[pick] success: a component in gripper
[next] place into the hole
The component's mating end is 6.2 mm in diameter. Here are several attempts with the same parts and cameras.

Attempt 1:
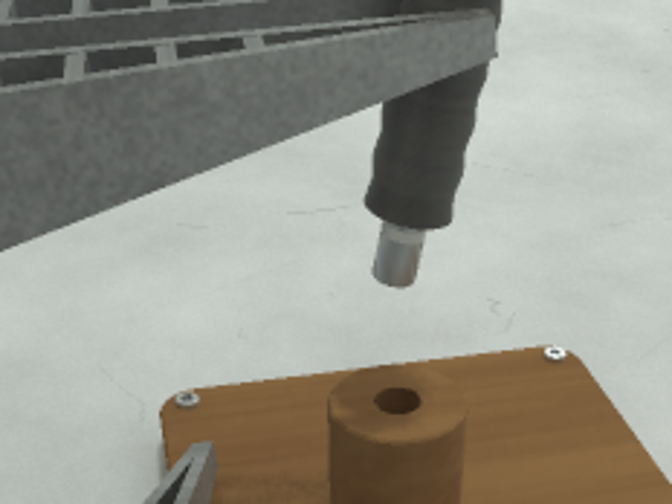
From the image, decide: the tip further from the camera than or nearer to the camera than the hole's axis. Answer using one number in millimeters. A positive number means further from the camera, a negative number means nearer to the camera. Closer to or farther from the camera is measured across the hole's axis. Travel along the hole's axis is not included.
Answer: 1.3

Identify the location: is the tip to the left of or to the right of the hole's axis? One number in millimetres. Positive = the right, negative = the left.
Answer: -1.0
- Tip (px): (393, 277)

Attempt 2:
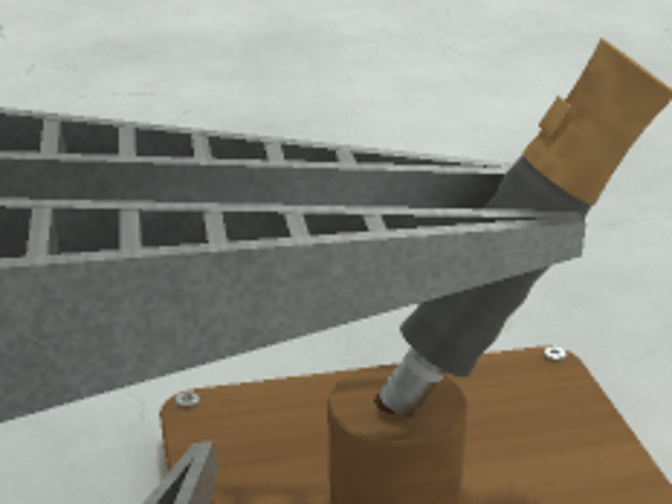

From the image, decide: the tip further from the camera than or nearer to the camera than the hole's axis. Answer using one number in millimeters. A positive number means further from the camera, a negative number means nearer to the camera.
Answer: -3.5

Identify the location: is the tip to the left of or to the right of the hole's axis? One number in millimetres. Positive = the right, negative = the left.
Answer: -0.1
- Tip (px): (396, 404)

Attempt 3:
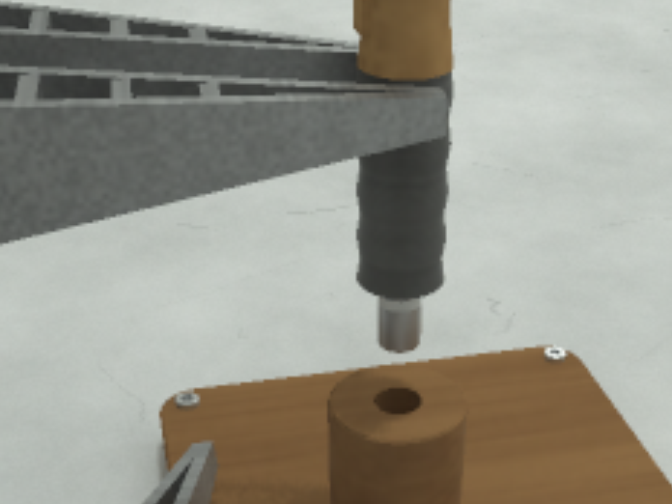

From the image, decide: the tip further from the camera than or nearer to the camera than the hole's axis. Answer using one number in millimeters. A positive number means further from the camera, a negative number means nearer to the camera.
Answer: 0.0

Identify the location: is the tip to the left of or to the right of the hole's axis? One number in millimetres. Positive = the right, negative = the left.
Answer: 0.0
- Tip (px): (399, 342)

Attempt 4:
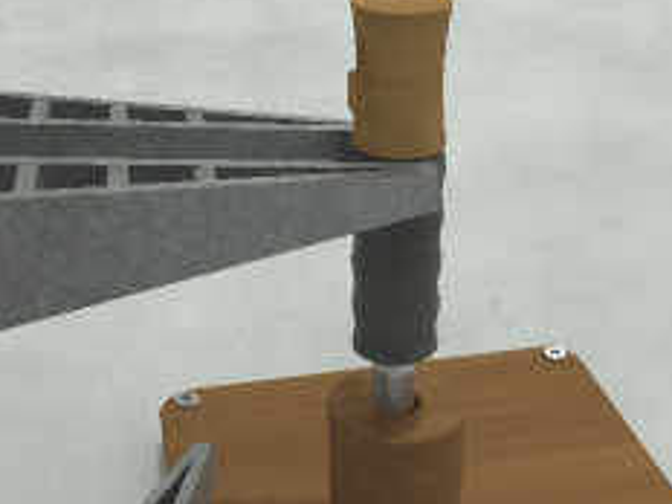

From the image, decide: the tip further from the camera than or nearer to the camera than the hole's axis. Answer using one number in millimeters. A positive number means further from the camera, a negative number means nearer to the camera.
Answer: -3.7

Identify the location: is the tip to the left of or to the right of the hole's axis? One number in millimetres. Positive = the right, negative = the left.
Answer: -0.6
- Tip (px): (393, 403)

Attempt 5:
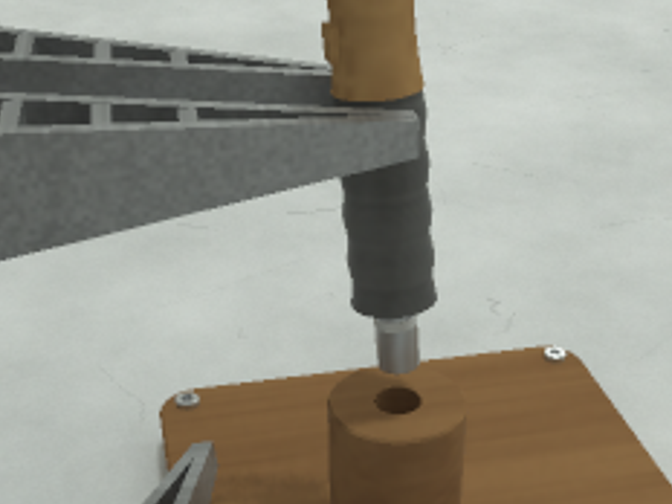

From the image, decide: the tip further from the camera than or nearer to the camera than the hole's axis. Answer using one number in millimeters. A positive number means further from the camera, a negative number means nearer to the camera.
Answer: -0.4

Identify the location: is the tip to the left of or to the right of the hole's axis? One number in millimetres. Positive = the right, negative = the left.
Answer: 0.1
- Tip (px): (399, 364)
